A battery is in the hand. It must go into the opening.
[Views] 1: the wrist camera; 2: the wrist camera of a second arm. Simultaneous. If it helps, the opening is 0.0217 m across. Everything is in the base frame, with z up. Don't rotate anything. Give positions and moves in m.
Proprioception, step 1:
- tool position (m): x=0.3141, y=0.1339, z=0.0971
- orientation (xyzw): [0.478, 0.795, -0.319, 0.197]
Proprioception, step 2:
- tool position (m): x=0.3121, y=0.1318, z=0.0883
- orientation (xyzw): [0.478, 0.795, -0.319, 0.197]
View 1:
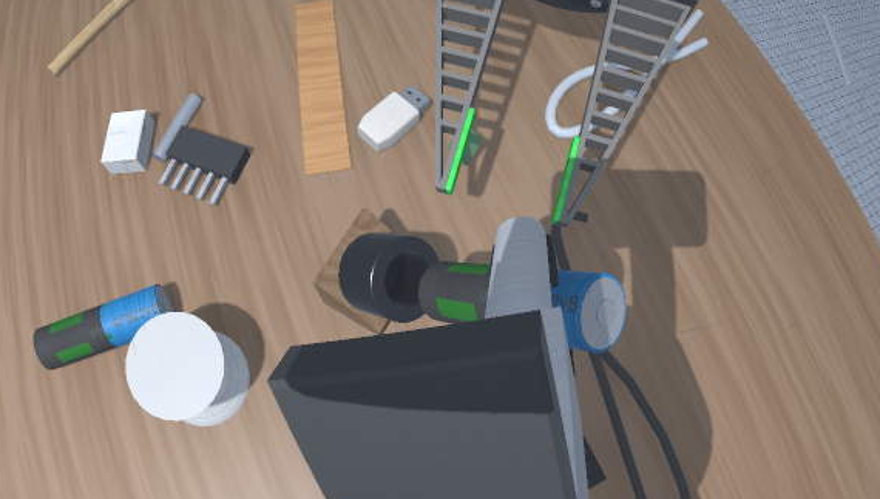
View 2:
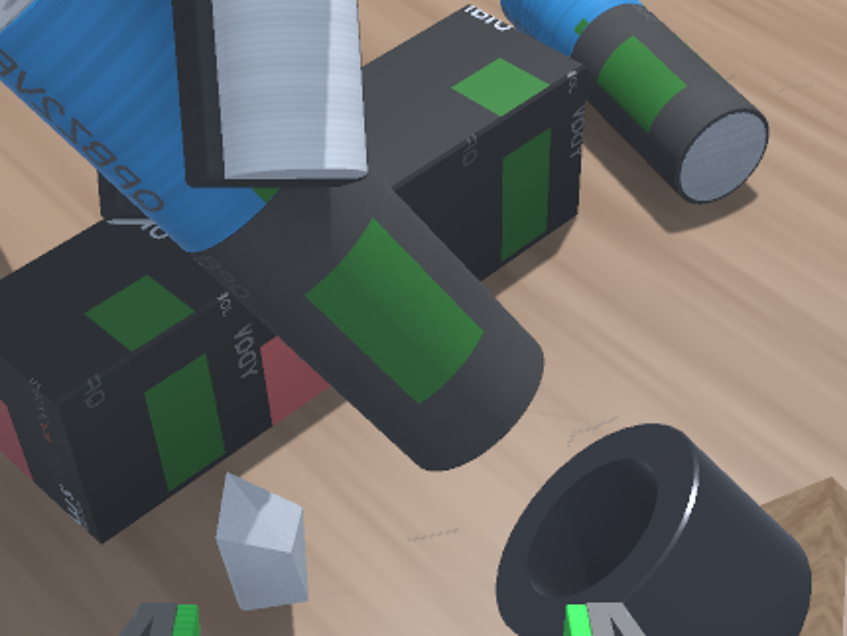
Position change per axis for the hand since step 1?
x=-0.0020, y=-0.0021, z=-0.0088
